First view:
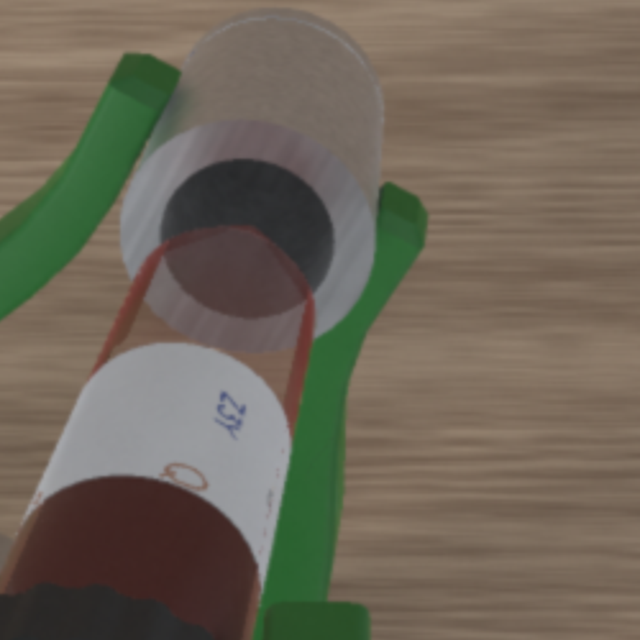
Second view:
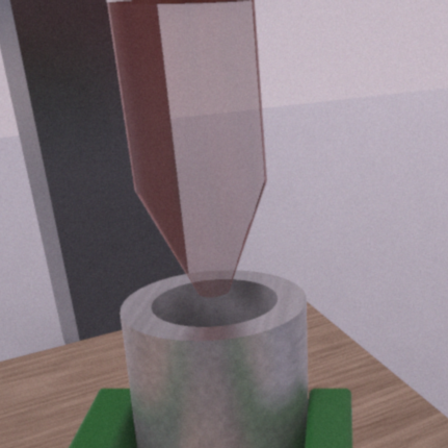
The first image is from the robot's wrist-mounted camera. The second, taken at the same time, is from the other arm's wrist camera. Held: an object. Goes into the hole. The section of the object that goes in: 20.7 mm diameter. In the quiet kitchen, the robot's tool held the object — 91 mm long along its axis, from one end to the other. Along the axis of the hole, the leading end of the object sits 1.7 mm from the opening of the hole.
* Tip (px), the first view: [245, 244]
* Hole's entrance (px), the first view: [247, 240]
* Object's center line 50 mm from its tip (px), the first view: [172, 466]
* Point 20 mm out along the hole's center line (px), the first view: [229, 314]
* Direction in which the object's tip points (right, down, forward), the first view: [0.04, -0.44, 0.89]
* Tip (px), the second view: [213, 291]
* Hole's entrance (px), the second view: [215, 300]
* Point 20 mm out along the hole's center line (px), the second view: [207, 184]
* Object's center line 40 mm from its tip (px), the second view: [186, 39]
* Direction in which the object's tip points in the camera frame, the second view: [0.03, 0.93, 0.37]
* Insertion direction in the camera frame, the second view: [0.00, 0.94, 0.35]
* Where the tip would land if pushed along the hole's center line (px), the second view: [214, 300]
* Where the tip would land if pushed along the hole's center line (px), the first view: [246, 238]
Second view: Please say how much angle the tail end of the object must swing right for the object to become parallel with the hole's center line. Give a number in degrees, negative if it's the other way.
+2
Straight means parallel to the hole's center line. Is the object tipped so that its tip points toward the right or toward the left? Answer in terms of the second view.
Its tip points toward the right.
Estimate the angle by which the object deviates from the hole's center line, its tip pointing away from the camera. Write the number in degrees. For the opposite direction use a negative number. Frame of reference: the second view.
+1
